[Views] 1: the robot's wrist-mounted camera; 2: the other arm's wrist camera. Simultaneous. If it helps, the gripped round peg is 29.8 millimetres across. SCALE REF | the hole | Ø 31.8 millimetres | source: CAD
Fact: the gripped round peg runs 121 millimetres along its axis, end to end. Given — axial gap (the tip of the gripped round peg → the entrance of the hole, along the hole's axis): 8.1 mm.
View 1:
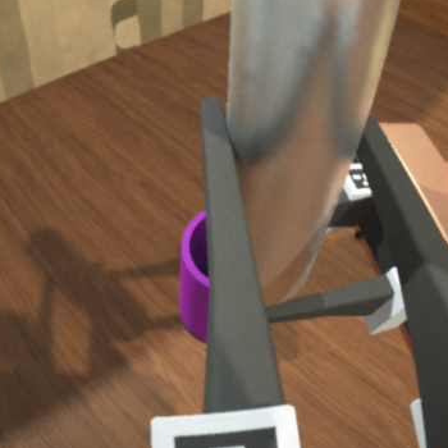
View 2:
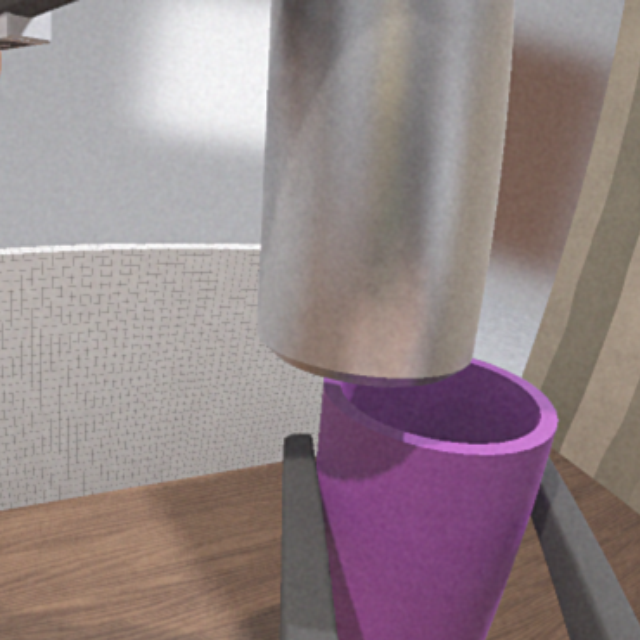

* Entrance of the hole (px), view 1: [234, 246]
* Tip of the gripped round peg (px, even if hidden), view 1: [261, 266]
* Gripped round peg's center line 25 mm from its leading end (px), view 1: [272, 224]
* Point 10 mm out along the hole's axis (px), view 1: [237, 231]
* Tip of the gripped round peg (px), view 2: [363, 349]
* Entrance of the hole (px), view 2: [441, 392]
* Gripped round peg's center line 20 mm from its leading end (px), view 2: [378, 205]
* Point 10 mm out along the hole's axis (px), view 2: [452, 331]
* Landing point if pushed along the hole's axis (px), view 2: [357, 402]
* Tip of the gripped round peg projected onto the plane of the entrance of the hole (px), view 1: [258, 277]
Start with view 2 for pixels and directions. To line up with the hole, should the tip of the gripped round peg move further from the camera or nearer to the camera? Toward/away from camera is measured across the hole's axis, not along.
Further
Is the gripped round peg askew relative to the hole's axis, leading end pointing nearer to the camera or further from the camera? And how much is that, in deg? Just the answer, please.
Nearer, 2°
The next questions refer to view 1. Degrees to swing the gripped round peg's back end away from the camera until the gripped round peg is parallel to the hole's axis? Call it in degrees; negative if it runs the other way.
0
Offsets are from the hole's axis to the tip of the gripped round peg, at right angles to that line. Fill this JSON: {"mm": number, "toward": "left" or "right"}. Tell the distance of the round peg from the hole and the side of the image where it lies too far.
{"mm": 11, "toward": "right"}
